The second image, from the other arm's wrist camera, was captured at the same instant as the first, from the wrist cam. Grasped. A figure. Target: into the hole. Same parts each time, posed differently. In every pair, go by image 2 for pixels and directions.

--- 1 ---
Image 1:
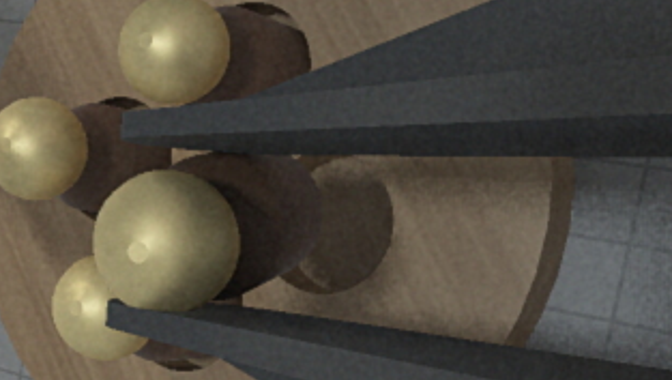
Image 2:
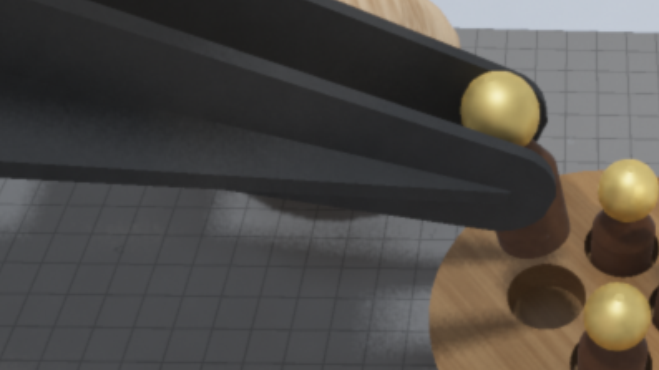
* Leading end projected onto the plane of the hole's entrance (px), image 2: [538, 297]

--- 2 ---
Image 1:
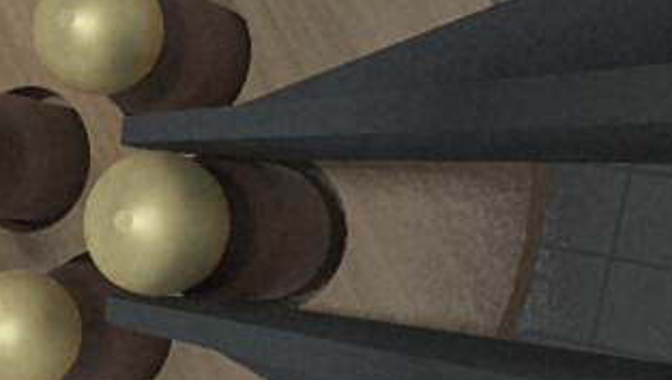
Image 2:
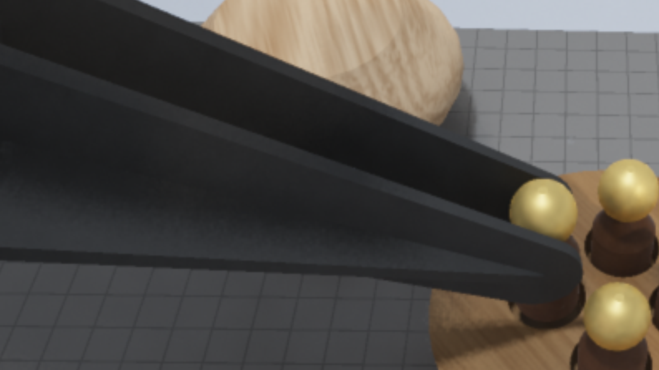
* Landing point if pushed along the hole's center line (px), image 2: [546, 295]

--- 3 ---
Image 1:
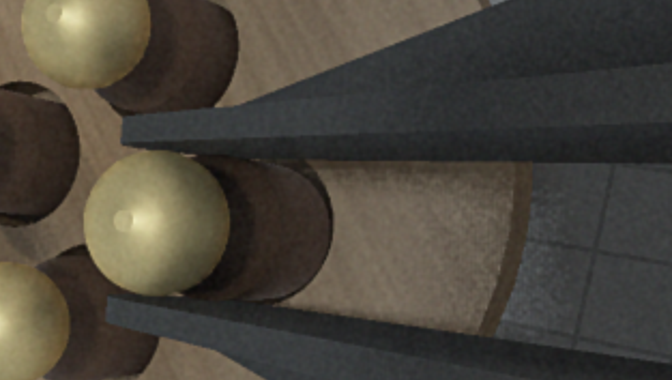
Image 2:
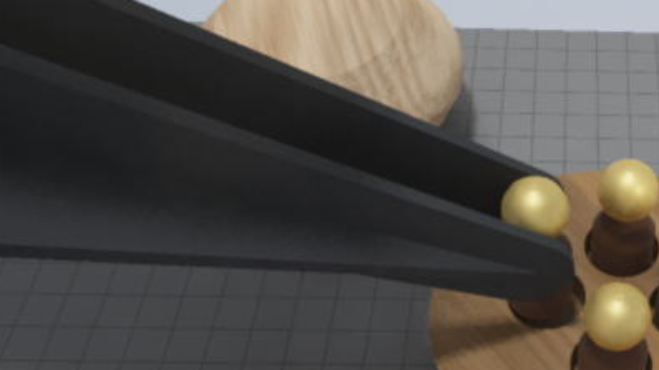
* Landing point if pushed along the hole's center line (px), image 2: [539, 294]

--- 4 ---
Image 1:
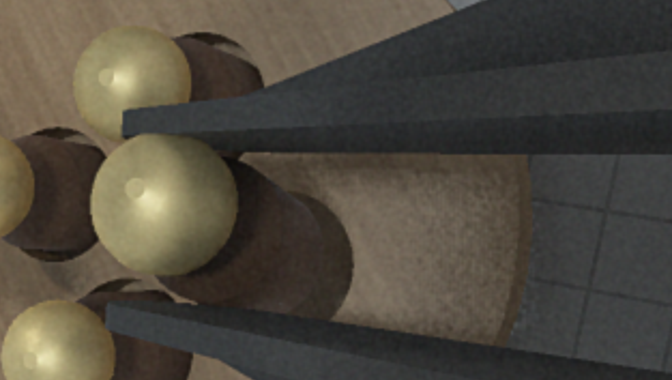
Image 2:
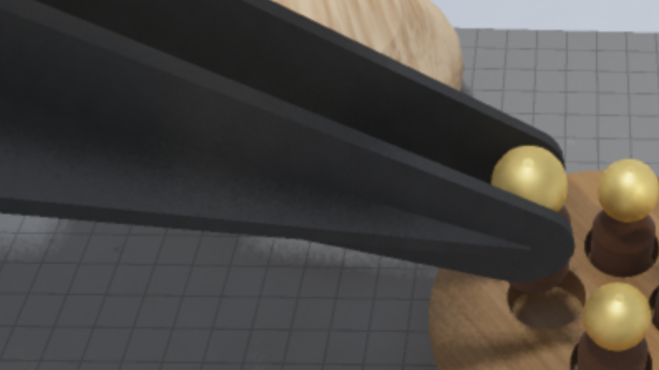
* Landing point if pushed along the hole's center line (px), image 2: [536, 301]

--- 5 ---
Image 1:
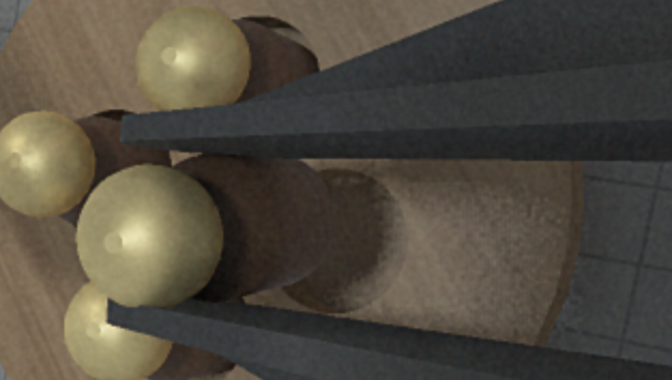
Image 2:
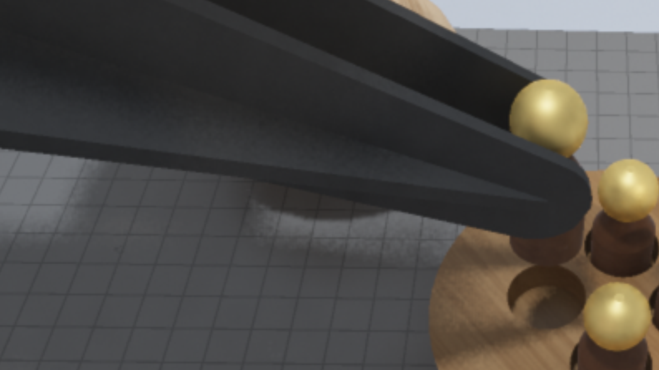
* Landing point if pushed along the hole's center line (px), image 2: [548, 302]

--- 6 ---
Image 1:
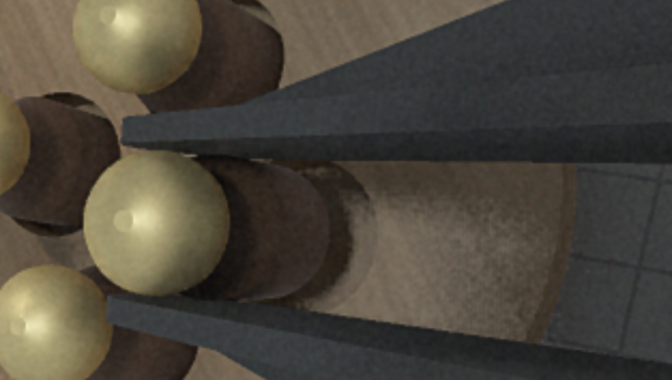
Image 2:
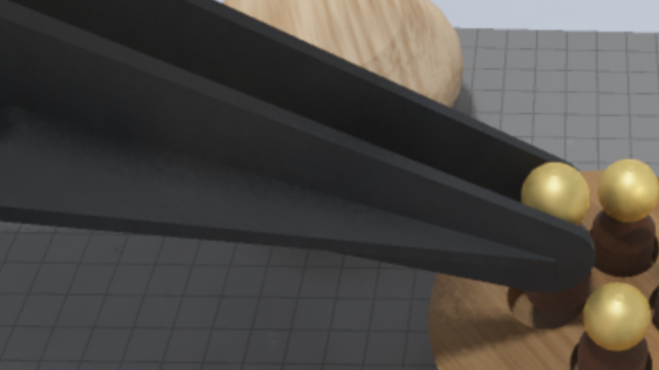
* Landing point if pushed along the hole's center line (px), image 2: [557, 295]
